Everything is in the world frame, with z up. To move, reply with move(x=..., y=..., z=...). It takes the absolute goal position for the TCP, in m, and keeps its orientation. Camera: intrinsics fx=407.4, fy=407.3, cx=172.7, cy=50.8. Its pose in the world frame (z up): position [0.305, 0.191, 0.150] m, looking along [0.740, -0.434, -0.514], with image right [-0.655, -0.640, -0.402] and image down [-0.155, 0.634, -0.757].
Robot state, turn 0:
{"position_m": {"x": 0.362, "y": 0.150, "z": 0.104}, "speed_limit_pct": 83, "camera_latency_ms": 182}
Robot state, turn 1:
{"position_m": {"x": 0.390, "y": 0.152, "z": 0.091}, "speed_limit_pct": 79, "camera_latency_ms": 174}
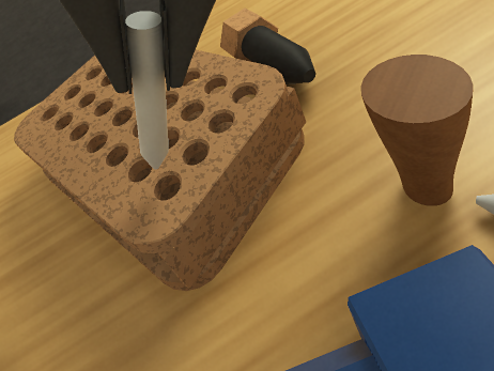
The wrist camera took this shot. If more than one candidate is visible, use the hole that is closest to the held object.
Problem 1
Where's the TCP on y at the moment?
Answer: 0.152 m

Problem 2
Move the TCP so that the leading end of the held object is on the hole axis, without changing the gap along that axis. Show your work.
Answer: Now at {"x": 0.390, "y": 0.152, "z": 0.091}
Move by {"x": -0.002, "y": 0.001, "z": 0.000}
x: 0.390 - 0.002 = 0.388
y: 0.152 + 0.001 = 0.153
z: 0.091 + 0.000 = 0.091
So: move(x=0.388, y=0.153, z=0.091)

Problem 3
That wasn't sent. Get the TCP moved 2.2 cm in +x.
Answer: move(x=0.412, y=0.152, z=0.091)

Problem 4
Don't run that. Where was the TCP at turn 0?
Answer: {"x": 0.362, "y": 0.150, "z": 0.104}
